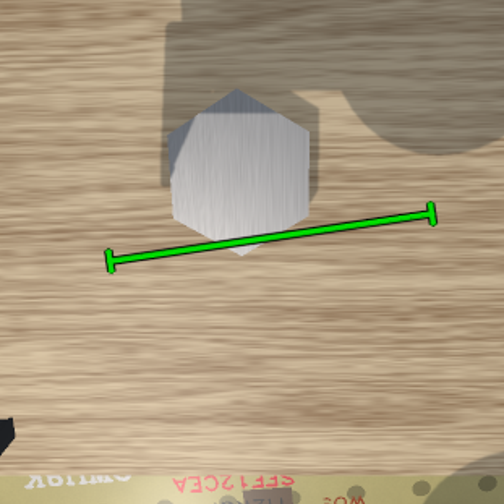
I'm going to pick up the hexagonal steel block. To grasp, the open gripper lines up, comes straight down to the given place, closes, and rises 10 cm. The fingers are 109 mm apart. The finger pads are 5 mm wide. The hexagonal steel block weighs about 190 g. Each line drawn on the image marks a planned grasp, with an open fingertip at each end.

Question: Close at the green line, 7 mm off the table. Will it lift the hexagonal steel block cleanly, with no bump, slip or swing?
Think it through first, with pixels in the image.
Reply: Open fingertips: (109, 261) and (431, 213)
Way in: clear.
The fingers overlap it by 8 mm from their tips.
They only catch its edge, so the first finger pushes it aside.
Answer: No.
